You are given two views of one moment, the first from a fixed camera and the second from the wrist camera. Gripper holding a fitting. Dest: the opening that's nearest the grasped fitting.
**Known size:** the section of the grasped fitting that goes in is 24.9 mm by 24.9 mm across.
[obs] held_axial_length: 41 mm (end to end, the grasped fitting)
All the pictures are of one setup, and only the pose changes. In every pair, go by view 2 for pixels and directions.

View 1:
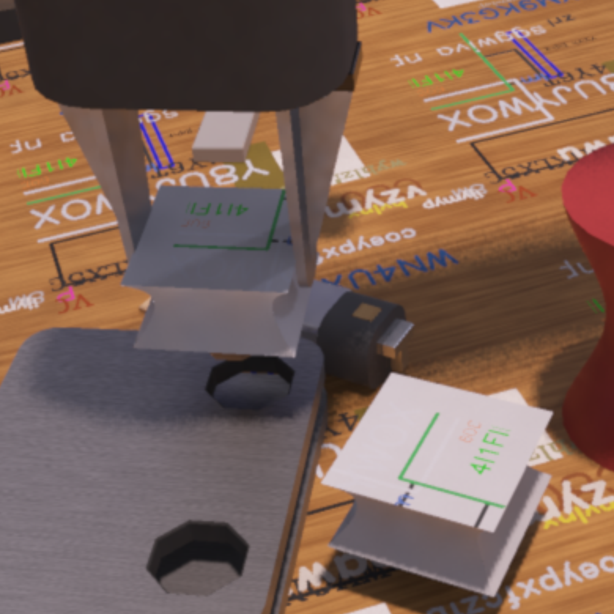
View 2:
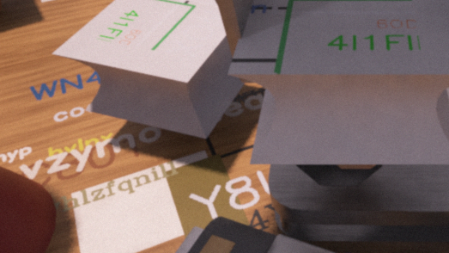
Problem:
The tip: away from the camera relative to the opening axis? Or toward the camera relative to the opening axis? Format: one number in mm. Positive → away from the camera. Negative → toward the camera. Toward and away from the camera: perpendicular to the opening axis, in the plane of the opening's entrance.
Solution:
-6.8
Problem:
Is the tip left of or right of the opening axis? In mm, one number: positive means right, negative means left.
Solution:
5.0
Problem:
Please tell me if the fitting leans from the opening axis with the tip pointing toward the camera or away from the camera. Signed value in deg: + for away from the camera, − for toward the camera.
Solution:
-3
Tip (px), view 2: [356, 144]
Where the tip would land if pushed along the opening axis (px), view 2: [355, 169]

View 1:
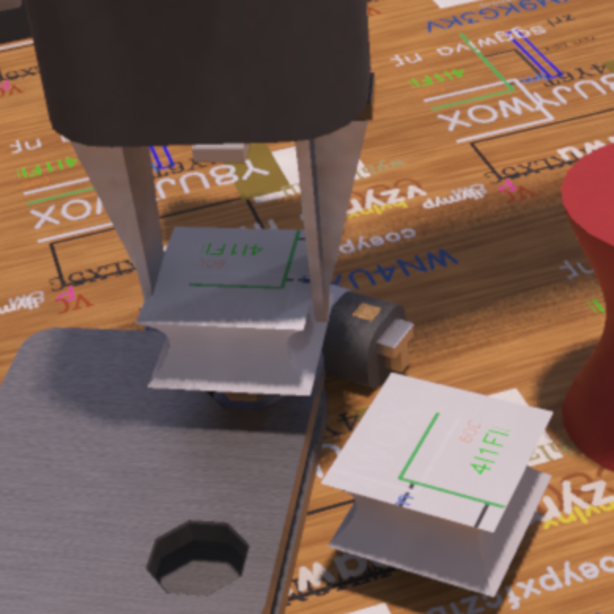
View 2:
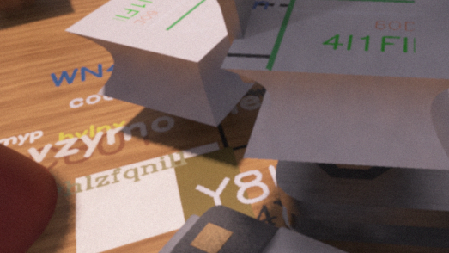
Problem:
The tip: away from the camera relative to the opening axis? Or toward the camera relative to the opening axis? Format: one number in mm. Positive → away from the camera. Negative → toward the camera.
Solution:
0.1
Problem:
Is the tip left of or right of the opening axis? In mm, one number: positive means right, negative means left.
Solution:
0.1
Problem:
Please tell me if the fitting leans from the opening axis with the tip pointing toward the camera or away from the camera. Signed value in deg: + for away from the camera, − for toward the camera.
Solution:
0
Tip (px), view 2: [356, 144]
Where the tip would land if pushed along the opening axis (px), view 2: [356, 144]

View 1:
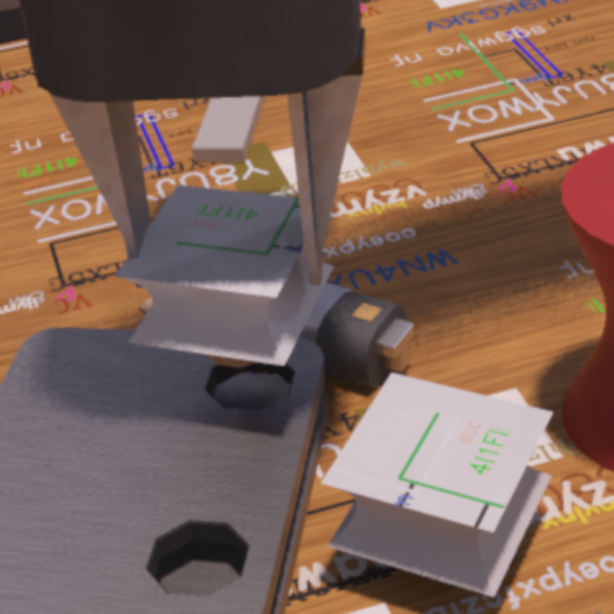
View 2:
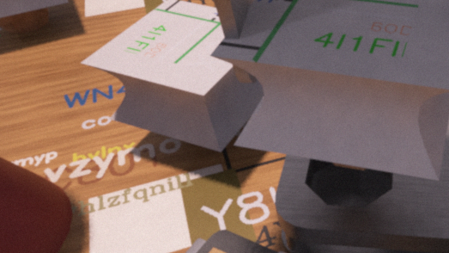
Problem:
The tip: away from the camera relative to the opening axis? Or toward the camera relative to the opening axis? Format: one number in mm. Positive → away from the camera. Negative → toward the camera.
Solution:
-1.0
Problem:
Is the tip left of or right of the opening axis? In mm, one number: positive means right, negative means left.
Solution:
2.2
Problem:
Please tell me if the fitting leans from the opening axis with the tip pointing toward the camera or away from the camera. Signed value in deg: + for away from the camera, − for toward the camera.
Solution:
0
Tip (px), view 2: [357, 144]
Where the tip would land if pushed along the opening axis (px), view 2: [357, 175]

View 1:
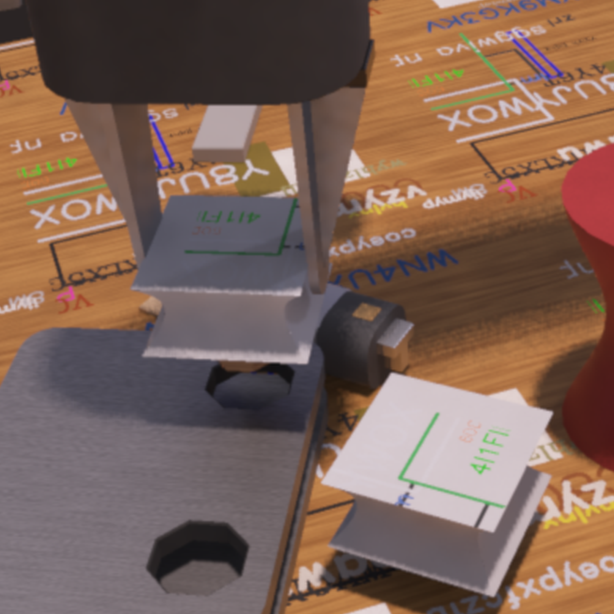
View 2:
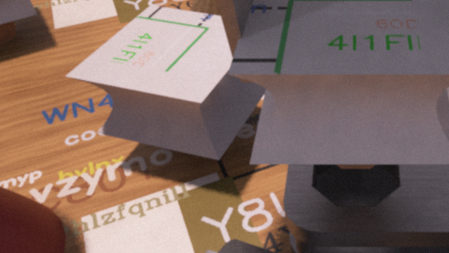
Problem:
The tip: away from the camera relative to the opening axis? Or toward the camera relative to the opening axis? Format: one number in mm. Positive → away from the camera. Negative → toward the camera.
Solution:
0.0
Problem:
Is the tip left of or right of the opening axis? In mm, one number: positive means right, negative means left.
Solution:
0.0
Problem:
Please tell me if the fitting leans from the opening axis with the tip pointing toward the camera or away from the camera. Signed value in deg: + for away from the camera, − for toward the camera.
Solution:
0
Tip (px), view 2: [356, 144]
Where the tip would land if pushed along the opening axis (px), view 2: [356, 172]
